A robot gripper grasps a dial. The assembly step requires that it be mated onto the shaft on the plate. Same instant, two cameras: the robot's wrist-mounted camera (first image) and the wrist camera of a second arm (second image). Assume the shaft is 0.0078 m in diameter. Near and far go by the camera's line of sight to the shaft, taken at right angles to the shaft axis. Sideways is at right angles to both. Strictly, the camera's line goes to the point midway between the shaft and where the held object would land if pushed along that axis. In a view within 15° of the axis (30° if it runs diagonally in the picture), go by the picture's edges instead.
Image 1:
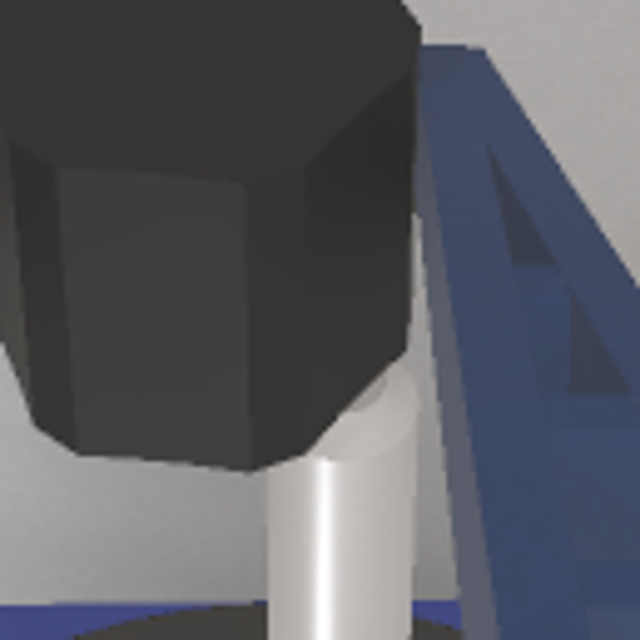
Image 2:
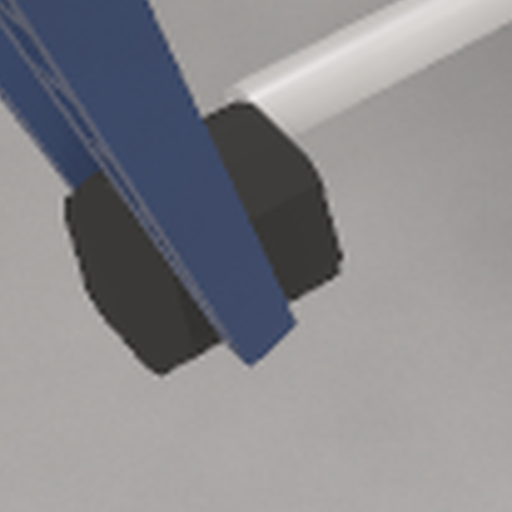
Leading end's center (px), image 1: (198, 312)
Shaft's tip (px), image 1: (342, 378)
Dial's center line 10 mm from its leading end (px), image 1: (193, 169)
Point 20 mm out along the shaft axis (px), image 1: (345, 75)
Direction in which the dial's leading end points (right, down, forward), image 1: [0.00, 0.83, 0.56]
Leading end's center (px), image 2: (275, 195)
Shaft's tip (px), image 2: (232, 126)
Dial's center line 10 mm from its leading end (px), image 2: (198, 237)
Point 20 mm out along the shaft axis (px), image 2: (76, 207)
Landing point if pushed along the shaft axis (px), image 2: (276, 194)
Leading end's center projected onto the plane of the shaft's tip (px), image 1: (198, 314)

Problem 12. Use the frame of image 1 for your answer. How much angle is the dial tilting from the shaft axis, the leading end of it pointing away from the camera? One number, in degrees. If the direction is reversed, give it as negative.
0

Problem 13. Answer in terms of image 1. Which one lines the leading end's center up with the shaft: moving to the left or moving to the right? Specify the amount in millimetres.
Right, 7 mm

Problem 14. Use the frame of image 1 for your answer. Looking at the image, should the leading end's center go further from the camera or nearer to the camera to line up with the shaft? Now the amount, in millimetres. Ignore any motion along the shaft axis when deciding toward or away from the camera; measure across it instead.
Nearer, 4 mm

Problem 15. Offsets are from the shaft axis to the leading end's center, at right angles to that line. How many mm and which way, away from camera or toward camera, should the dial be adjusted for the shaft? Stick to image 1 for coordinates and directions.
4 mm toward the camera.
